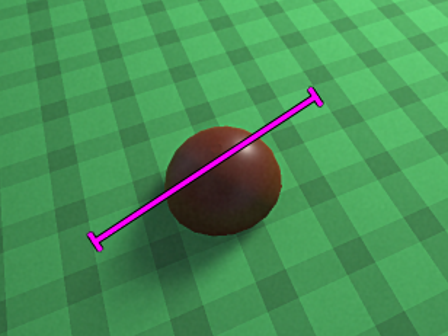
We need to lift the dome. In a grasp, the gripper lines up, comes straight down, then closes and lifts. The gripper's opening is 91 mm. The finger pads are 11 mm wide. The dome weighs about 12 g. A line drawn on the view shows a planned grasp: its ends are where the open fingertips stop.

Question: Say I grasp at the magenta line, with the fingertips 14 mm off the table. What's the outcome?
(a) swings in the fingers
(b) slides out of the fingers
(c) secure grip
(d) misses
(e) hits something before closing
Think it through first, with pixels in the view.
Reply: Open fingertips: (95, 241) and (315, 96)
Way in: clear.
The fingers overlap it by 7 mm from their tips.
They meet a corner or a slope.
That's too steep for friction to hold.
Answer: b
